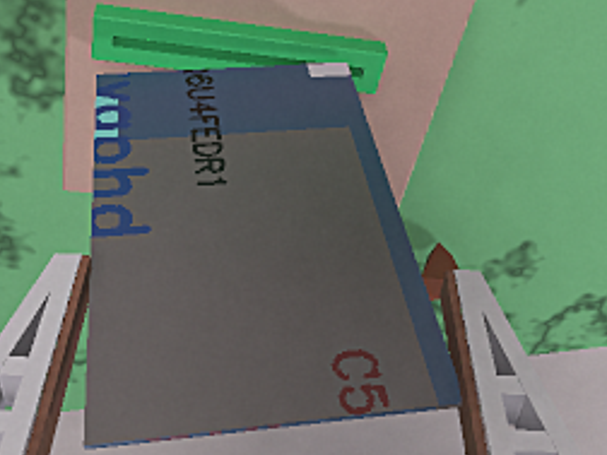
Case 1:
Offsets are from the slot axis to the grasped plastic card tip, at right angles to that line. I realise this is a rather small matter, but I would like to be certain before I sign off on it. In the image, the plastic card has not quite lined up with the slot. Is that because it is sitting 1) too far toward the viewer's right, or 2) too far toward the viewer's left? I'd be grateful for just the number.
2
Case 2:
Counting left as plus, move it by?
-4 mm
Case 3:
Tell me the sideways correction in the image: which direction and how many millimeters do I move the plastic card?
Right, 4 mm
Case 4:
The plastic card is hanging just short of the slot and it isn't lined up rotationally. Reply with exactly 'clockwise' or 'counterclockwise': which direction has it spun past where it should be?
counterclockwise
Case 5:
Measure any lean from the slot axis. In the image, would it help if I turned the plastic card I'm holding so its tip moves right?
Yes
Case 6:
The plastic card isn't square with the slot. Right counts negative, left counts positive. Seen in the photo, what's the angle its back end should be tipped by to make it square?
6°
